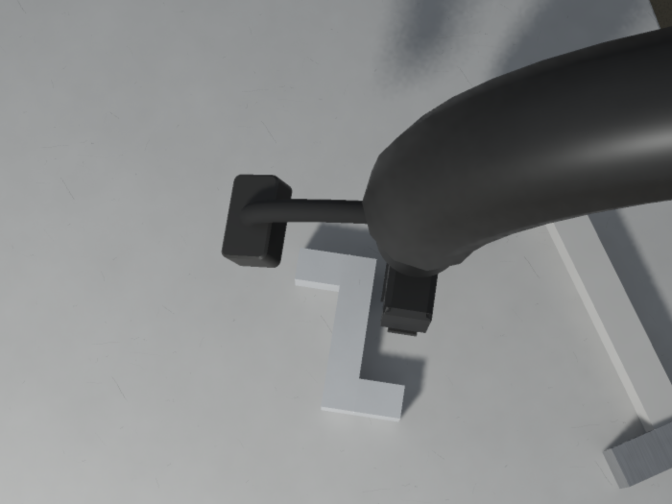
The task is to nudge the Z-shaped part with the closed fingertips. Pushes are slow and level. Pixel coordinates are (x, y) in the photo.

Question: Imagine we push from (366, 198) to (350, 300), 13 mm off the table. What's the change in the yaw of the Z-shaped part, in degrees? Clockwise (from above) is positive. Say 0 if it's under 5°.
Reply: 0

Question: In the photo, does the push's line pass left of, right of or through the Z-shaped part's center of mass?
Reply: Through it

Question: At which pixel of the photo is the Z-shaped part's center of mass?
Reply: (348, 334)
